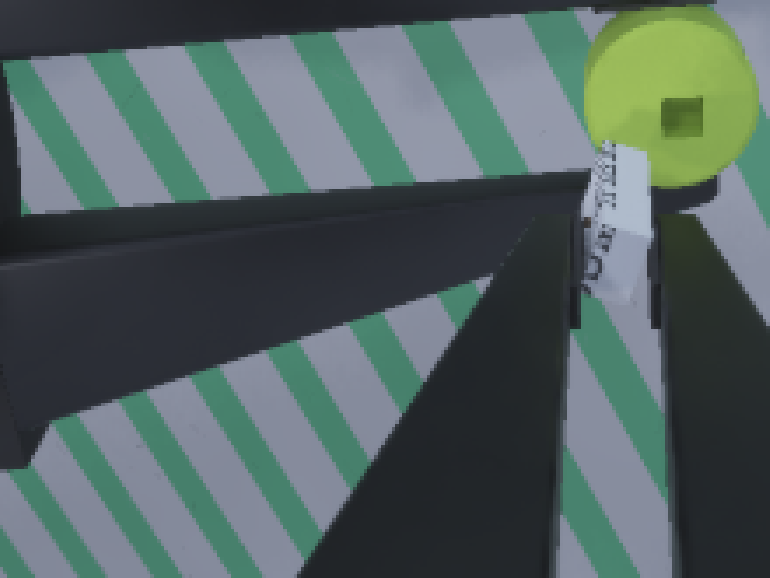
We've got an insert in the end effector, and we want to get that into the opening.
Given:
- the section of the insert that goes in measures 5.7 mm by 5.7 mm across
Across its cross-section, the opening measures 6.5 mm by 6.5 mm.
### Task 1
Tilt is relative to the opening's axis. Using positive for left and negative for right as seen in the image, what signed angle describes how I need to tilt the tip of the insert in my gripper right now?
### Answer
2°
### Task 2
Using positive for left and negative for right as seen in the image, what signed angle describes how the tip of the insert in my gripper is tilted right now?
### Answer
-2°
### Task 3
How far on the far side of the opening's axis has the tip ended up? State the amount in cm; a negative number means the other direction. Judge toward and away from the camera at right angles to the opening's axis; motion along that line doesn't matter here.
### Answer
0.2
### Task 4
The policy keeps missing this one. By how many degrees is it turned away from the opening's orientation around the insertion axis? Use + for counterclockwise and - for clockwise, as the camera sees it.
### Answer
-20°
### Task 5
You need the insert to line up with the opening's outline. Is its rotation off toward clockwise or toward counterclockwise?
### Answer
It's off toward clockwise.
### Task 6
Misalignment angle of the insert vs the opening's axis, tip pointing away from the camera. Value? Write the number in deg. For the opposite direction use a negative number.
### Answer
-5
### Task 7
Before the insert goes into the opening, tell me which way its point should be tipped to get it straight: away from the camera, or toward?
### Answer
Away
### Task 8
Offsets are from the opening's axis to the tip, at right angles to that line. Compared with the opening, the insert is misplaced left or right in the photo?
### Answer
Left
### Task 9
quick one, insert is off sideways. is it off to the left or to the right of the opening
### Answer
to the left
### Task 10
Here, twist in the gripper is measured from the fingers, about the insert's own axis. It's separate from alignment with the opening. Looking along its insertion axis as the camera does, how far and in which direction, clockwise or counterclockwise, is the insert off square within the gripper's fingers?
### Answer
It's 17° clockwise off square in the fingers.
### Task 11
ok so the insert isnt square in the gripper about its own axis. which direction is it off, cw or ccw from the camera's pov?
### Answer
cw
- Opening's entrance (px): (682, 117)
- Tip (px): (615, 163)
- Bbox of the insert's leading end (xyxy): [591, 141, 639, 184]
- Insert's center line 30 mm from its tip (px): (615, 264)
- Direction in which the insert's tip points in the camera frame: [0.00, -0.44, 0.90]
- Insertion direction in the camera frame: [-0.03, -0.36, 0.93]
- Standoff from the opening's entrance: 0.8 cm
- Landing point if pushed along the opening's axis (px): (613, 144)
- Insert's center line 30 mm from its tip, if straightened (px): (622, 245)
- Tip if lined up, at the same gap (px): (687, 135)
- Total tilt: 5 degrees
